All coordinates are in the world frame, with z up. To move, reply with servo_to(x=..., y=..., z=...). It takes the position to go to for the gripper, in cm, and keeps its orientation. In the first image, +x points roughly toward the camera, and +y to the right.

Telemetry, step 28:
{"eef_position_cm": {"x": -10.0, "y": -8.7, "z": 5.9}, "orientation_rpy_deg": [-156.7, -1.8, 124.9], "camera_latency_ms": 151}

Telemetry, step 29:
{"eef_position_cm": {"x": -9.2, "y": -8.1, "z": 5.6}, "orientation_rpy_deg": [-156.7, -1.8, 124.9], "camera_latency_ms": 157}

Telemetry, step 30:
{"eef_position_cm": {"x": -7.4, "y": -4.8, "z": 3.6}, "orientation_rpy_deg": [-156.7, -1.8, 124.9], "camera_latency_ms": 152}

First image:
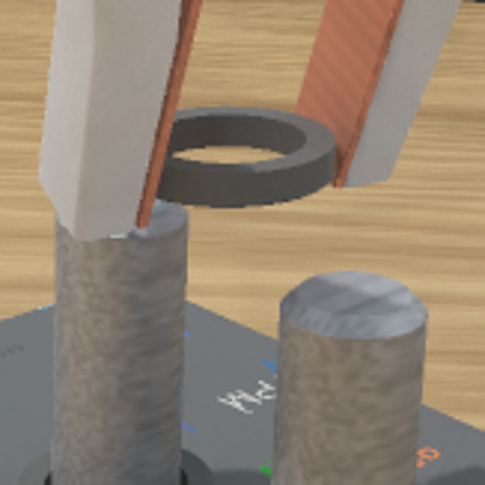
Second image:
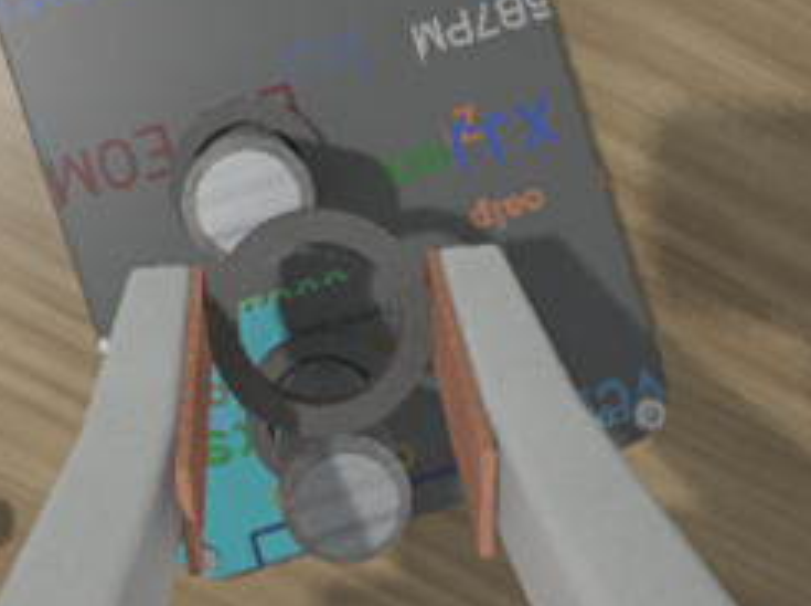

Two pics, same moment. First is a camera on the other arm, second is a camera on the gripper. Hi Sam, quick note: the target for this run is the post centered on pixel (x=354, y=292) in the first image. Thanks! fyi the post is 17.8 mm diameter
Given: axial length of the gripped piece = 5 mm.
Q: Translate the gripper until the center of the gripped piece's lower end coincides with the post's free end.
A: servo_to(x=-5.3, y=-3.1, z=2.9)

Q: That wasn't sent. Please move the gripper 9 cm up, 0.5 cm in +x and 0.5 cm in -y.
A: servo_to(x=-6.9, y=-5.3, z=12.6)
